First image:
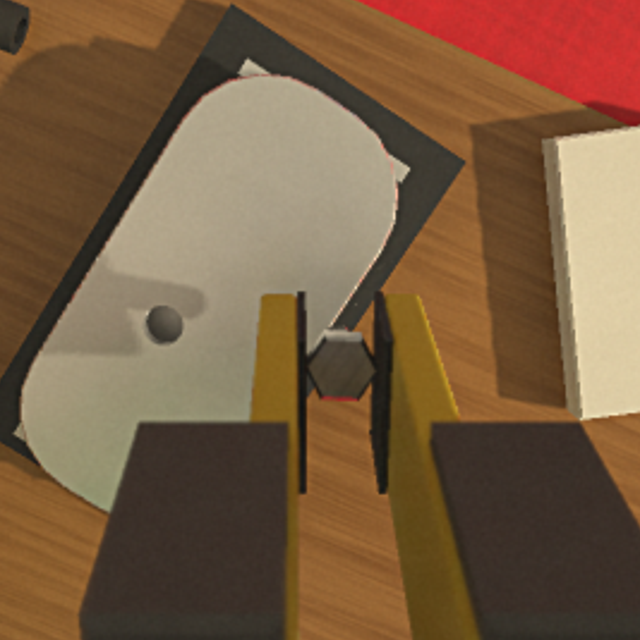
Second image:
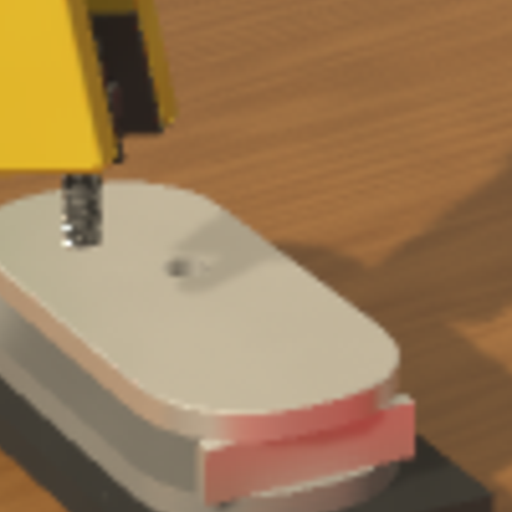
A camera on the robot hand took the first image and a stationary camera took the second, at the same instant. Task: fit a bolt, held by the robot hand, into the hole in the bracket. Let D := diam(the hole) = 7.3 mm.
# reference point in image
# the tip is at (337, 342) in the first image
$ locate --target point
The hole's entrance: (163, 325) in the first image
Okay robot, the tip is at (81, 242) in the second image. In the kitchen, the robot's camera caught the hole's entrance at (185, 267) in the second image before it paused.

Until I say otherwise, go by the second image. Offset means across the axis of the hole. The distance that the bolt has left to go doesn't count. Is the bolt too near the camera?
Yes
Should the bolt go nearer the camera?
No
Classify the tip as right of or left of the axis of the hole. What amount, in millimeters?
left, 15.7 mm
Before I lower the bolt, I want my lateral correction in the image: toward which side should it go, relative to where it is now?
The right.
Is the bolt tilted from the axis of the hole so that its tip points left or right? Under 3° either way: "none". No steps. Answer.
none
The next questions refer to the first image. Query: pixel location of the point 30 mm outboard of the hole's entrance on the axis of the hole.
(137, 351)
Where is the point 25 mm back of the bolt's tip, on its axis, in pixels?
(341, 368)
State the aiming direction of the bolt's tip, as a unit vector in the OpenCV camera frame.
[0.01, -0.18, 0.98]
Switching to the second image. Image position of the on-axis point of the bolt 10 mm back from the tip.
(81, 180)
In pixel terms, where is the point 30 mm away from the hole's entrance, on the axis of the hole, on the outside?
(186, 88)
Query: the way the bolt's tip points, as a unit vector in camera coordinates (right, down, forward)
[0.00, 0.91, 0.41]
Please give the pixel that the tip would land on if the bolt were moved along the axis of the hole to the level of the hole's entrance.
(81, 341)
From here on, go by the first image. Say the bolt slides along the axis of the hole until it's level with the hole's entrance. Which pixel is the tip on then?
(333, 329)
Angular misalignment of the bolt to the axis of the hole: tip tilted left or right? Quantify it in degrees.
right, 0.6°
